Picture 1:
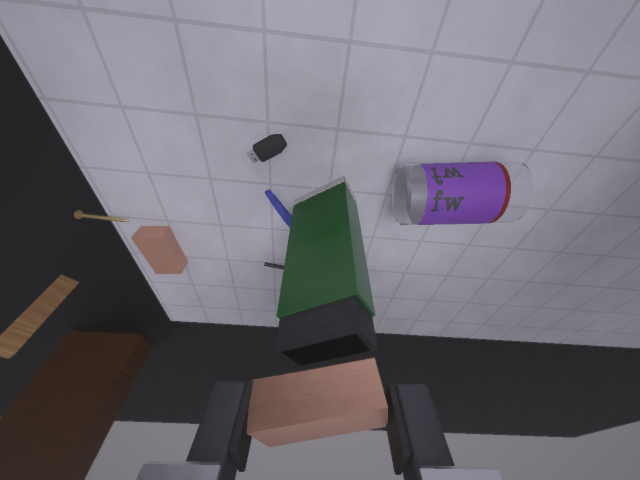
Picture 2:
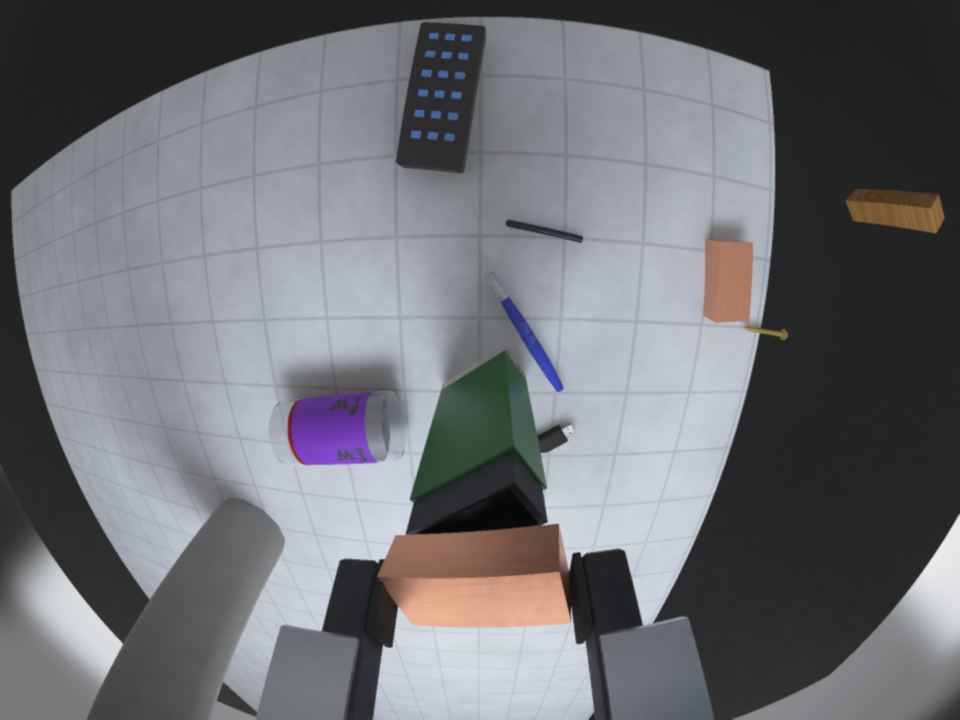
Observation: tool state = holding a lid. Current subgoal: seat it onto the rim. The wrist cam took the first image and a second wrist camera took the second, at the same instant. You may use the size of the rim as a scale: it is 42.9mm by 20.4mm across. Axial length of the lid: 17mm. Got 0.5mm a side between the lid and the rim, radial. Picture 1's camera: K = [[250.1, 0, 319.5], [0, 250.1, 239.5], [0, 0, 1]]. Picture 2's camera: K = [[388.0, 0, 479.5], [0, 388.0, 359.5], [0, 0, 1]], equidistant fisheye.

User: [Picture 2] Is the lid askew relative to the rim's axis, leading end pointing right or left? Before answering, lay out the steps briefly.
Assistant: Leading end at (484, 559)
10 mm back along its center line: (479, 585)
If it were straight, that would be at (483, 585)
The difference has a component of 4.1 px left
At about 3.55 px/mm, that's 4.1 / 3.55 = 1.2 mm
Its back end leans asin(1.2 / 10) = 7° that way, so its leading end points right
So: right

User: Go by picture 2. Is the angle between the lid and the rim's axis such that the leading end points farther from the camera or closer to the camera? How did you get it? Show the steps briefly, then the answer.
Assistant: Leading end at (484, 559)
10 mm back along its center line: (479, 585)
If it were straight, that would be at (483, 585)
The difference has a component of 0.8 px farther from the camera
At about 2.01 px/mm, that's 0.8 / 2.01 = 0.4 mm
Its back end leans asin(0.4 / 10) = 2° that way, so its leading end points closer to the camera
So: closer

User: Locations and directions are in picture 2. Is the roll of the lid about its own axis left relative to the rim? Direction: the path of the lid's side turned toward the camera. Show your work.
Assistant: Across its leading end, its midline runs from (411, 561) to (565, 552)
Matched to the rim, that would run from (423, 576) to (556, 535)
So it's rolled about 19° right
So: no

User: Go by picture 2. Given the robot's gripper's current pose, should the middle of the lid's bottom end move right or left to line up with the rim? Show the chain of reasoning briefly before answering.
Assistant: Leading end at (484, 559), rim at (474, 530)
Gap along the axis ≈ 12.6 mm
Pushed straight on, it lands at (485, 531)
Its miss has a component of 10.1 px right
Scale that way ≈ 3.08 px/mm
Offset = 10.1 / 3.08 = 3.3 mm
So: left

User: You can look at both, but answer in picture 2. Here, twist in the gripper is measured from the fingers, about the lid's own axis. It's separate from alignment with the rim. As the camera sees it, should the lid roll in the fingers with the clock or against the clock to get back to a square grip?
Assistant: with the clock

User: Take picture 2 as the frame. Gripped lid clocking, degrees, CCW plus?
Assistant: +10°

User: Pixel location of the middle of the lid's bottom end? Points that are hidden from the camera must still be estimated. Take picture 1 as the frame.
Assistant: (318, 380)

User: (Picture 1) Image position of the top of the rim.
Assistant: (325, 351)

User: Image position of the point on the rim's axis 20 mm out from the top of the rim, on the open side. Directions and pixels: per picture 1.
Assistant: (325, 401)

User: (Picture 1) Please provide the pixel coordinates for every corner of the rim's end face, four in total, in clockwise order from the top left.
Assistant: (274, 352), (360, 331), (377, 350), (298, 367)

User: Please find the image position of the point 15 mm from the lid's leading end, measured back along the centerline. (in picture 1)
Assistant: (322, 423)

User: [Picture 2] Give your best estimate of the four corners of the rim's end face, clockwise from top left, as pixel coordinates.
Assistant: (405, 534), (515, 482), (548, 522), (442, 567)

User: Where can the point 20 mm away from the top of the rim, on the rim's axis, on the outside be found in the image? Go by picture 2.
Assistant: (472, 577)

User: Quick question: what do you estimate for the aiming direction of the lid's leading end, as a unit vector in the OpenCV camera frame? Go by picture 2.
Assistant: [0.15, -0.37, 0.92]

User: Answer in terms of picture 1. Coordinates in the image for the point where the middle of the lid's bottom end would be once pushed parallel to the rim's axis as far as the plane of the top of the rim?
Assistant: (318, 350)
